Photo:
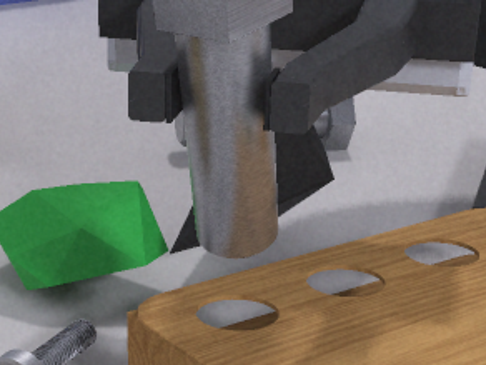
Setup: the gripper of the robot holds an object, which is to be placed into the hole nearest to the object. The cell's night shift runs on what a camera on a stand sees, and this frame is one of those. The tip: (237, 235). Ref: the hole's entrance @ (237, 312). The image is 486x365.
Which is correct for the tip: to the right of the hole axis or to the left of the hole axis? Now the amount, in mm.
left, 0.7 mm
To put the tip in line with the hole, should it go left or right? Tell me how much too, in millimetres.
right, 0.7 mm
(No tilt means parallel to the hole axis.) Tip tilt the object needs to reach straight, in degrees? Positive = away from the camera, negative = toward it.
-20°
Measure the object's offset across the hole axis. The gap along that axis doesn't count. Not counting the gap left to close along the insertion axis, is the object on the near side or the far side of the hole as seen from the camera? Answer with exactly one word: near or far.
near
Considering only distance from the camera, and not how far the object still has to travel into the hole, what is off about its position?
It is too close to the camera
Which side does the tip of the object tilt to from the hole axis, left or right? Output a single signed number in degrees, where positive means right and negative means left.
5
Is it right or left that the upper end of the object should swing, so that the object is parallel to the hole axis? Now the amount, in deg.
right, 5°
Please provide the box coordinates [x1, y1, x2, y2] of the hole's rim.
[195, 295, 279, 330]
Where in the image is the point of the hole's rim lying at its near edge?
(236, 330)
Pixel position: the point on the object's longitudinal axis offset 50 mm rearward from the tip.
(226, 89)
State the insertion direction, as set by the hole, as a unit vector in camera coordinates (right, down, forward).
[-0.02, 0.87, 0.49]
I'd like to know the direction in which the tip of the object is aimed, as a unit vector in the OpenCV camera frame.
[0.08, 0.65, 0.76]
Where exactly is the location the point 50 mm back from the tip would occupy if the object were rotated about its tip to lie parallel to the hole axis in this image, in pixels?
(243, 61)
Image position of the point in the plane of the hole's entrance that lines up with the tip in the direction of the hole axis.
(234, 316)
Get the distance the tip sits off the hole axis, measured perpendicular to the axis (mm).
3.4 mm
